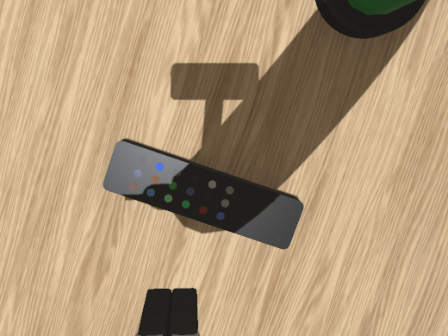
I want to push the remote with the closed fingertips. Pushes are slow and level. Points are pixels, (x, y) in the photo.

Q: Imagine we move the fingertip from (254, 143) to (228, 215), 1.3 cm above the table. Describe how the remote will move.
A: It slides, and turns clockwise by about 25° (seen from above).
